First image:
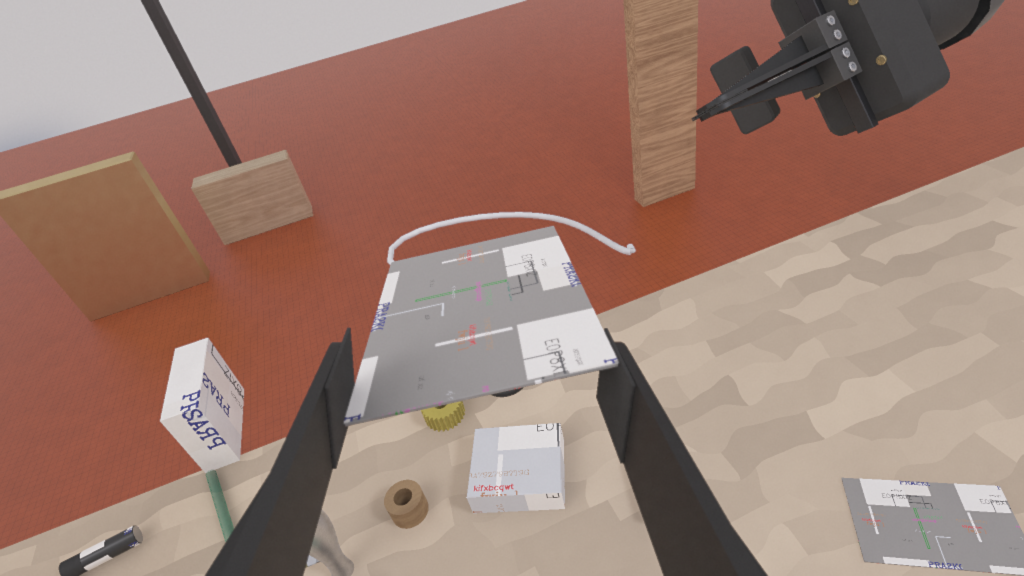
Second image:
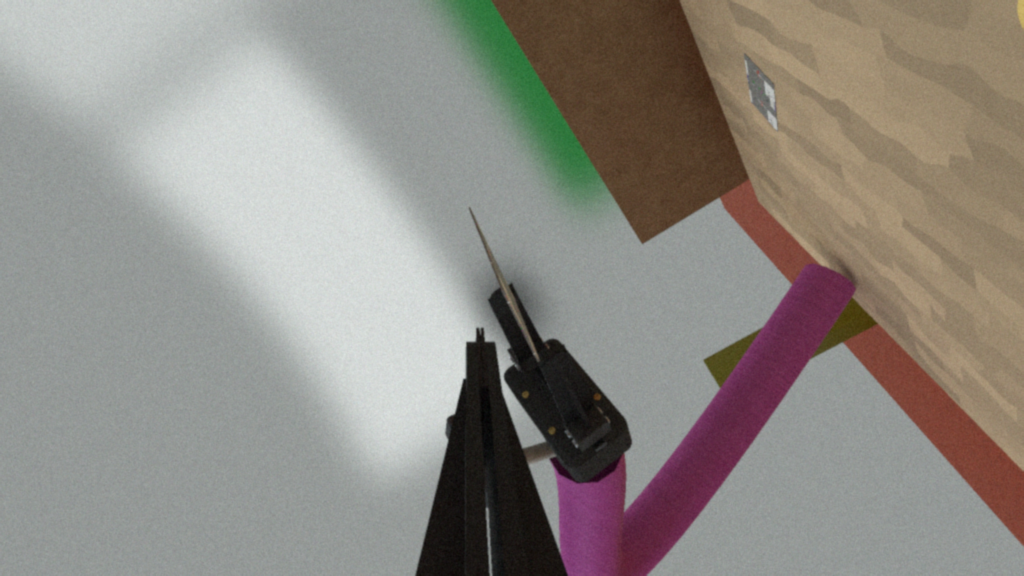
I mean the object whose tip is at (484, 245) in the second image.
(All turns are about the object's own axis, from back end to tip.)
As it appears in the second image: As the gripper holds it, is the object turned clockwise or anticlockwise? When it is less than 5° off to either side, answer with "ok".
clockwise
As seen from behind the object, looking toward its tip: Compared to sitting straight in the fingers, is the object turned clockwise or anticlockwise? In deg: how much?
14.3° anticlockwise
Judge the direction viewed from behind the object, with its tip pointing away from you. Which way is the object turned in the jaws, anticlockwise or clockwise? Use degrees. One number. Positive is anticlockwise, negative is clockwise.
+14.3
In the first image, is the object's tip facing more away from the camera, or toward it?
away
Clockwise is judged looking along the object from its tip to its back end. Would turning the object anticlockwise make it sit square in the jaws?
yes
